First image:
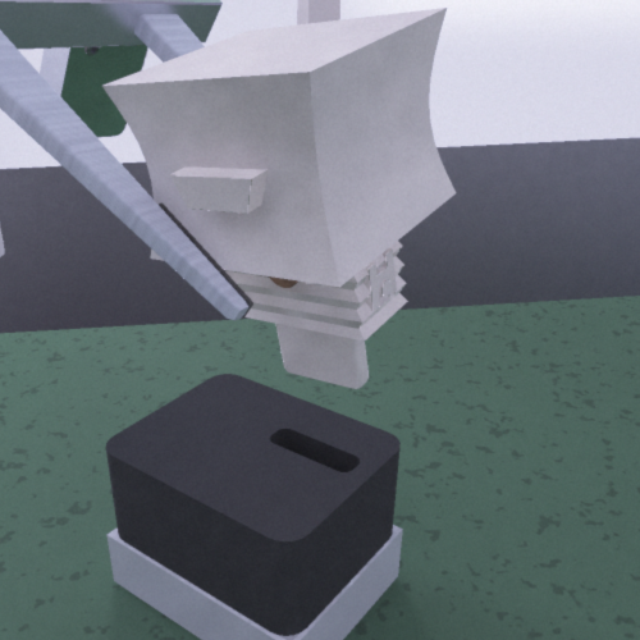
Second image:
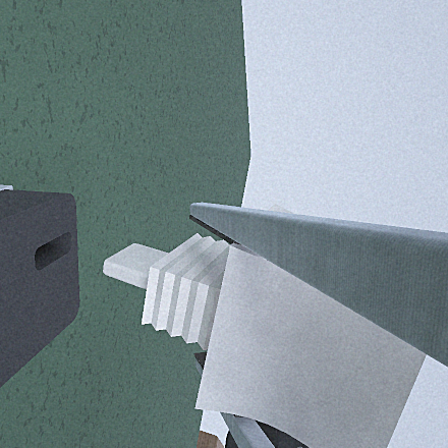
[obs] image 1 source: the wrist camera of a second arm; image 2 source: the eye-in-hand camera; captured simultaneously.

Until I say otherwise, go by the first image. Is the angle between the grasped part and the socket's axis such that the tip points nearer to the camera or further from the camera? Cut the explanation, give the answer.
further
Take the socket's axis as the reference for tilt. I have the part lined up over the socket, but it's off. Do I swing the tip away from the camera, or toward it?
Toward the camera.
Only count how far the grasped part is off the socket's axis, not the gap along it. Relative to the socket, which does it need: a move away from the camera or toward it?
away
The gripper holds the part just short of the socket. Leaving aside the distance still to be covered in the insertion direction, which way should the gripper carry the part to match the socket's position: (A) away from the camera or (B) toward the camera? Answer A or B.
A
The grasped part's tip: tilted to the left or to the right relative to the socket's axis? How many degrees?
right, 9 degrees
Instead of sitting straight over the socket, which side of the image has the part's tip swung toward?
Right
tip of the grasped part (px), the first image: (325, 375)
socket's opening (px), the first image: (313, 449)
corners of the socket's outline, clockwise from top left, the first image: (265, 439), (283, 426), (364, 459), (346, 475)
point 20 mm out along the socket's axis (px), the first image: (315, 390)
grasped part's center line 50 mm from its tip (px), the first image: (297, 198)
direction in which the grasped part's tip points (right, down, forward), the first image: [0.20, 0.84, 0.51]
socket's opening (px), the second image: (54, 250)
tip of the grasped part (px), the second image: (119, 257)
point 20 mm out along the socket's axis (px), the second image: (99, 256)
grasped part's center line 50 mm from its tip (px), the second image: (261, 304)
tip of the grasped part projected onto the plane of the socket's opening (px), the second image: (59, 248)
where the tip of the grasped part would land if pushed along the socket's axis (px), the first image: (323, 455)
